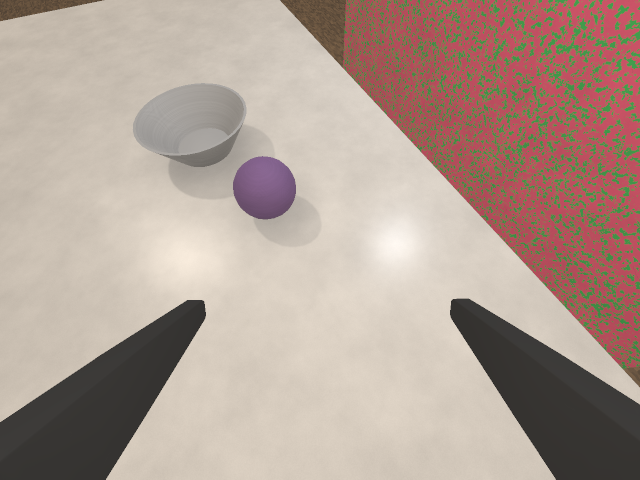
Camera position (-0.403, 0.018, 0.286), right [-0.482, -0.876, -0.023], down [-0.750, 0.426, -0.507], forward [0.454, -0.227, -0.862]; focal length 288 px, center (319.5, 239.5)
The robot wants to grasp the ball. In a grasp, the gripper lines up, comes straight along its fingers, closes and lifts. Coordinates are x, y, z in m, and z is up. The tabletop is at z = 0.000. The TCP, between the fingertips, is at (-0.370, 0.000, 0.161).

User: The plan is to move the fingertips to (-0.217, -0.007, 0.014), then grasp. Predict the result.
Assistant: The fingers miss it, and close on air.

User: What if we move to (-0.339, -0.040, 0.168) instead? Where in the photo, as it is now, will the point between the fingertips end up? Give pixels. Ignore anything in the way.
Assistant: (365, 212)

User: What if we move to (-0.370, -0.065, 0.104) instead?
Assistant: (412, 286)
